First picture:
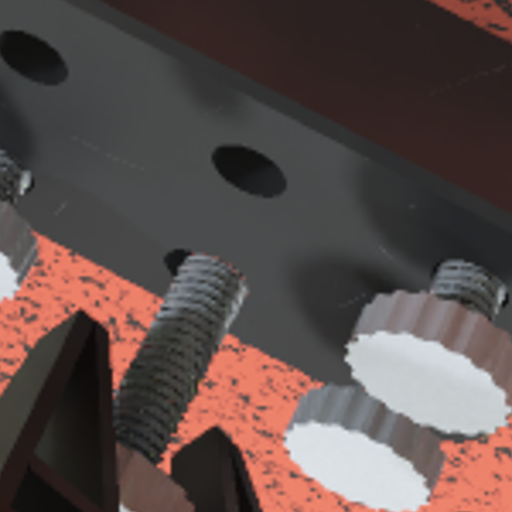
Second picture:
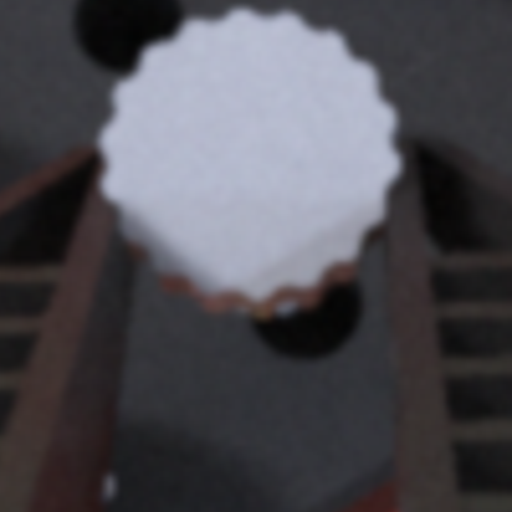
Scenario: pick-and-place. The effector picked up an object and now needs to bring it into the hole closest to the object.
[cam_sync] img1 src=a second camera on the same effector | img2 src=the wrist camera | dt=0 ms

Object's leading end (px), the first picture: [216, 275]
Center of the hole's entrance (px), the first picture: [249, 171]
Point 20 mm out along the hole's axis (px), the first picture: [148, 361]
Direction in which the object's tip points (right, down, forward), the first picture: [0.43, -0.75, 0.50]
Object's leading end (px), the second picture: [267, 266]
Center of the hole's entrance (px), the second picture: [305, 303]
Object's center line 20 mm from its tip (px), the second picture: [253, 173]
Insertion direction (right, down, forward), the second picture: [0.01, 0.35, 0.94]
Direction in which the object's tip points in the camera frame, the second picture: [0.01, 0.35, 0.94]
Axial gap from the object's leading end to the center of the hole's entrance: 9.7 mm
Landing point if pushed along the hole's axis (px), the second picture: [273, 303]
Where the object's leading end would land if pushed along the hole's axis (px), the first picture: [263, 185]
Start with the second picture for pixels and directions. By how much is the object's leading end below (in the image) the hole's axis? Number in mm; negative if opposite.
0.0
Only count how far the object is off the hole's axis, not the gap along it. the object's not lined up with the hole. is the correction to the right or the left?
to the right
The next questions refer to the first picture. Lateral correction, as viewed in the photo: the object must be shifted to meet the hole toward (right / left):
Left
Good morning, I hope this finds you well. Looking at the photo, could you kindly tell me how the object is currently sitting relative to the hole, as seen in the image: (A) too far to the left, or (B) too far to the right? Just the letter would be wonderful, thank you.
B
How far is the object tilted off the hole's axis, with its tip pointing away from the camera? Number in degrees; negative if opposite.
0
